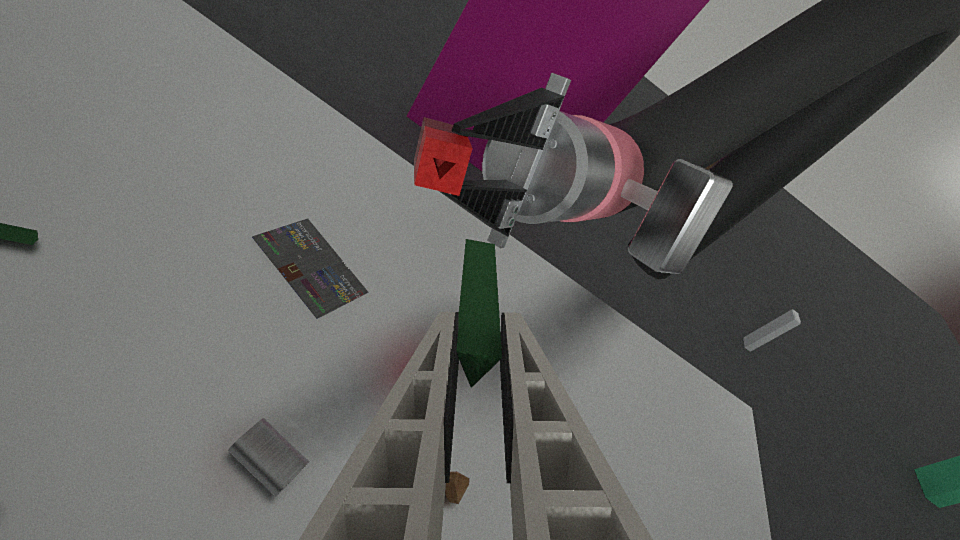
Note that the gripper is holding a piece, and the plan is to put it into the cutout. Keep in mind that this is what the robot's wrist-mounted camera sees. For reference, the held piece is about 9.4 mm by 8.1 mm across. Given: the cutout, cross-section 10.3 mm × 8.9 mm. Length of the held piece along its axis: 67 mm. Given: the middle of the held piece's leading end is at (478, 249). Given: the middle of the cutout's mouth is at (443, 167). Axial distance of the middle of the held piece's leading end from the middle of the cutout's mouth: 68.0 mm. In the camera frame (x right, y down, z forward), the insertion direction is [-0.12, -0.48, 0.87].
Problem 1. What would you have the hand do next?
Tilt the piece's back end 6 deg right and 8 deg farther from the camera, pivoting on its tip. Turn it 5 deg clockwise, as seen from its back end. Move the piece 6 mm left and 7 mm closer to the camera. Then push it straight in.

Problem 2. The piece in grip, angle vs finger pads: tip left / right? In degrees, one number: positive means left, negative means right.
0
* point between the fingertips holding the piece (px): (479, 338)
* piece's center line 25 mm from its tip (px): (478, 280)
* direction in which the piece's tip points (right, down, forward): [0.01, -0.38, 0.92]
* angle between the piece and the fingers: 0 deg
